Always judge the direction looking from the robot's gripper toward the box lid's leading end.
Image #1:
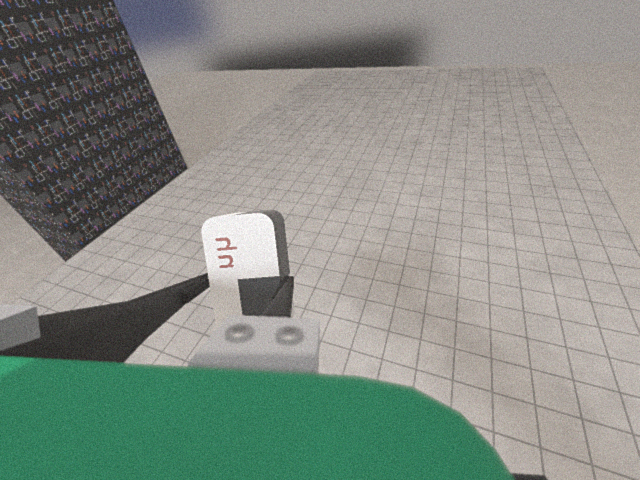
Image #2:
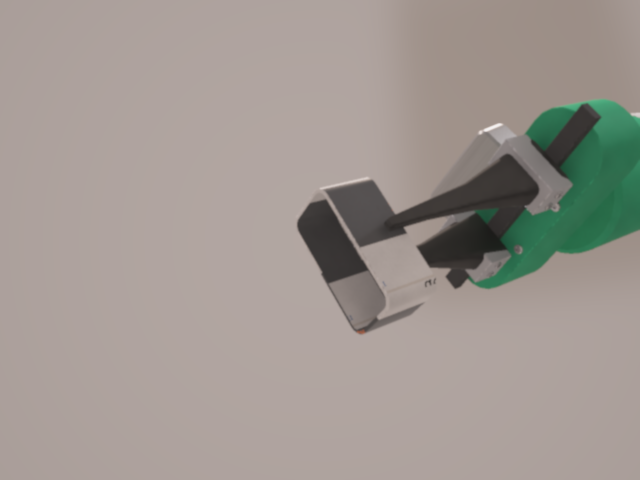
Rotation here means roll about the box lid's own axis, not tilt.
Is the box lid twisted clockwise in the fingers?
No
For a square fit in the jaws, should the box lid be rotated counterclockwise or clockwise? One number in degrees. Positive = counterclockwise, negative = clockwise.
-7
